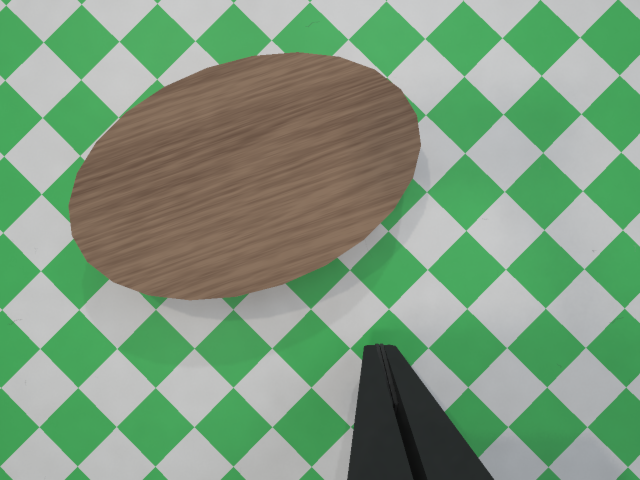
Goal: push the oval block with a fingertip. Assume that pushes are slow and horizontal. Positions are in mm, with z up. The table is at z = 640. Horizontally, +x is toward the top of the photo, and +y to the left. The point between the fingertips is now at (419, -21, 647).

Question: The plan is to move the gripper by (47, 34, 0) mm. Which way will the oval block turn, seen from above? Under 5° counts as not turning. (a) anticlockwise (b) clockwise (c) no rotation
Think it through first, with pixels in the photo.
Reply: The push goes from (378, 351) to (283, 219).
In the photo, it goes mostly up.
The center of mass is at (249, 180).
The push's line passes through the center of mass.
Pushing up, through the center of mass, slides it with almost no turn.
Answer: c

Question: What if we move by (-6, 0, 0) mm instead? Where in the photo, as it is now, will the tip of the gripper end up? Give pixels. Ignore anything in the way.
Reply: (378, 369)

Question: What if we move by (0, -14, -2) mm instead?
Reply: (417, 350)

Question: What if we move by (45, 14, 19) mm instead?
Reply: (342, 220)
